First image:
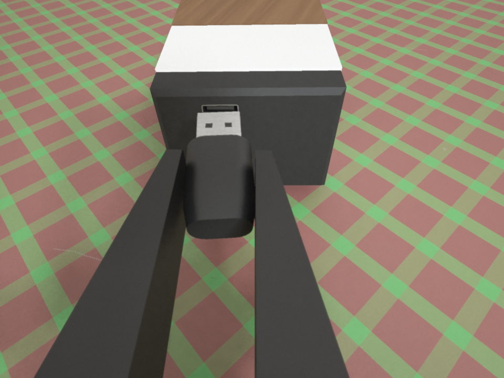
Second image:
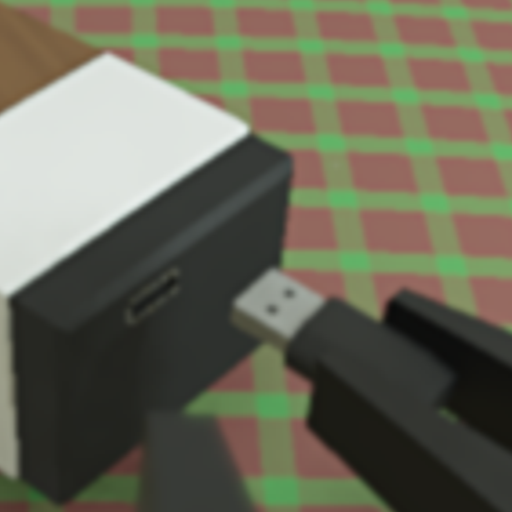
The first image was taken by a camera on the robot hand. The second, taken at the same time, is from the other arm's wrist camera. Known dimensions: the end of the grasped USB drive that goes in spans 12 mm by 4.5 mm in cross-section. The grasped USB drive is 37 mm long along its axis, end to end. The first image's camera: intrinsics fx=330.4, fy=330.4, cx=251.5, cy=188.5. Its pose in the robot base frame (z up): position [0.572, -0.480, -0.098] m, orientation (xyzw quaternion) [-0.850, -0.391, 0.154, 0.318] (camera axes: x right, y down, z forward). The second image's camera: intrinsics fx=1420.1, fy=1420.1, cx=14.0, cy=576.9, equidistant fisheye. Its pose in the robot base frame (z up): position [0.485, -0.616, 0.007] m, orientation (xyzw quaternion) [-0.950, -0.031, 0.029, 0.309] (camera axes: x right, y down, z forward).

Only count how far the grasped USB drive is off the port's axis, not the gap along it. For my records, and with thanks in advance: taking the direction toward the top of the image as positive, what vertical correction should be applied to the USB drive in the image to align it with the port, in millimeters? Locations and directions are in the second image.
-9.3 mm
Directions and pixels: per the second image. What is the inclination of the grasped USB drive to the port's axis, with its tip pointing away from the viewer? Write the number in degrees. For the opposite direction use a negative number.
-6
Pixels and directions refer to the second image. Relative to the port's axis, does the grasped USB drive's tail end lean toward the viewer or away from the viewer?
Away
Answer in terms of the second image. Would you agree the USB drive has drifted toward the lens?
Yes
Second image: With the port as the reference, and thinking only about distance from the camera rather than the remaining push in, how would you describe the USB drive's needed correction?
Further from the camera
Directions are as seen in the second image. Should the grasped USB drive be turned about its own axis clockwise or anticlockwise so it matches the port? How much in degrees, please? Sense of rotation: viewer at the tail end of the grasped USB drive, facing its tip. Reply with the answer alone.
1 deg anticlockwise
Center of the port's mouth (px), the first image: (220, 111)
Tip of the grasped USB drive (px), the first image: (219, 117)
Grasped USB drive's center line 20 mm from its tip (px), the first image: (219, 170)
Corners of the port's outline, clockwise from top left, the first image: (202, 105), (237, 105), (238, 116), (204, 117)
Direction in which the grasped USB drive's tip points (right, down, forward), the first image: [-0.07, -0.79, 0.61]
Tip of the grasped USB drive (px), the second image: (251, 294)
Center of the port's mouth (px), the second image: (153, 296)
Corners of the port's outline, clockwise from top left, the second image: (130, 303), (176, 270), (174, 289), (130, 322)
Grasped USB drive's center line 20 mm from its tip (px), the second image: (348, 354)
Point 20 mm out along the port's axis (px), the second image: (239, 349)
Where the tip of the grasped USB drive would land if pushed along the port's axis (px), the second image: (162, 241)
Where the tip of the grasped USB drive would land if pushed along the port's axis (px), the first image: (223, 81)
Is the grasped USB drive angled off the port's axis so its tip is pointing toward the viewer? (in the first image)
Yes
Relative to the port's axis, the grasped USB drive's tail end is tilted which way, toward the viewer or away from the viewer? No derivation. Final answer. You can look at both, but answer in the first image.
Away
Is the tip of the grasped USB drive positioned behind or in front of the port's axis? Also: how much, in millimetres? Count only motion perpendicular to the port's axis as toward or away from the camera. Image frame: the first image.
12.0 mm in front
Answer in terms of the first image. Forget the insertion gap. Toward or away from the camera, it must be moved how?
Away from the camera
